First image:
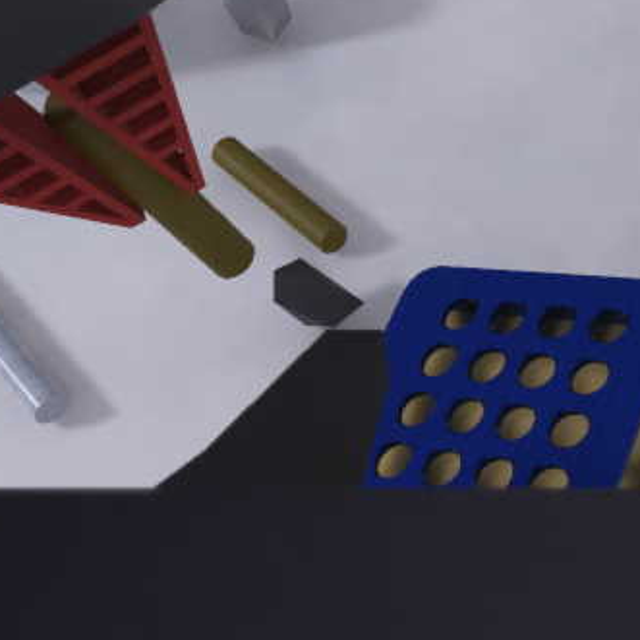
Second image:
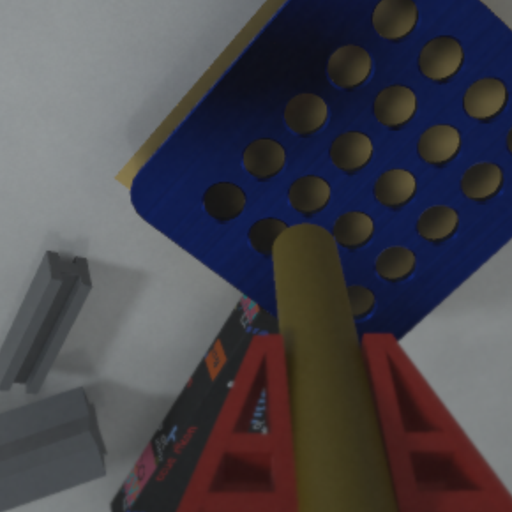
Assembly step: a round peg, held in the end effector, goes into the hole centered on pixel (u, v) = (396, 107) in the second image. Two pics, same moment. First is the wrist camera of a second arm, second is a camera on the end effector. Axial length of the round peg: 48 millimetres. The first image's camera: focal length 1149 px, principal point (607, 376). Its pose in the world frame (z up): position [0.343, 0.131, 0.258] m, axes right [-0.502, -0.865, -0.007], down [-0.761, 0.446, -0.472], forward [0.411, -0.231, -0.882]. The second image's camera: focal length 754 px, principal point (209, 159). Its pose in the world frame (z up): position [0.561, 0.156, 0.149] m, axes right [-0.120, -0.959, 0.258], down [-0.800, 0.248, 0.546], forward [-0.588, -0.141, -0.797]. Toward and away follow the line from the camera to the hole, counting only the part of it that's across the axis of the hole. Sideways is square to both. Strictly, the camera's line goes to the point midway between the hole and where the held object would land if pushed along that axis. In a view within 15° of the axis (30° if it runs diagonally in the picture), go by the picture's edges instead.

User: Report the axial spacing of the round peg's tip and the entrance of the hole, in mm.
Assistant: 60.2 mm
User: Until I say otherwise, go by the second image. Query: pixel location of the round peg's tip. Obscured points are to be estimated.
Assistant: (303, 246)
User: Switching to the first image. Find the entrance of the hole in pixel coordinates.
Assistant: (485, 363)
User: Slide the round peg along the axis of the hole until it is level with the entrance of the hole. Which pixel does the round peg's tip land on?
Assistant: (389, 421)
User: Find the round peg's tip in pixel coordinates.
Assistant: (237, 261)
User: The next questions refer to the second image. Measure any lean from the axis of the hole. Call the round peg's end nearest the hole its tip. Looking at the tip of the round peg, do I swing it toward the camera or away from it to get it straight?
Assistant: Away
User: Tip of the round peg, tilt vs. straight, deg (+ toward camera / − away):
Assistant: 5°
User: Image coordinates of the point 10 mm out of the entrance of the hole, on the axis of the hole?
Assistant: (407, 122)
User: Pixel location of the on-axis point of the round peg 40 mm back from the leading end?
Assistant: (342, 486)
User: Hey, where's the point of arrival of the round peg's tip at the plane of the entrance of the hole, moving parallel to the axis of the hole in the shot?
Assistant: (274, 116)
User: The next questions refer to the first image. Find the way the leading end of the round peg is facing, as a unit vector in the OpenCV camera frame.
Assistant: [0.31, 0.45, 0.84]
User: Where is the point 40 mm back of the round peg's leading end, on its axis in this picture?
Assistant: (96, 130)
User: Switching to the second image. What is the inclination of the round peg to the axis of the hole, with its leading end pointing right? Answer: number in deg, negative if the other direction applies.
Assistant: 4
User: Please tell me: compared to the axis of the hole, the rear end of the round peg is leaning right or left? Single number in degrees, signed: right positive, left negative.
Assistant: -4
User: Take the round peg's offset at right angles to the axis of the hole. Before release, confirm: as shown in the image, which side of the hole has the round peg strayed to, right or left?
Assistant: Left
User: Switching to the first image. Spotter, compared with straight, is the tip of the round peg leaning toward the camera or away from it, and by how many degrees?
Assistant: Away from the camera, 6°
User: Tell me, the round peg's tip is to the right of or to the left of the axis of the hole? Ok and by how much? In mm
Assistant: Left, 25.6 mm
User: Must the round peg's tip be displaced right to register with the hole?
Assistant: Yes
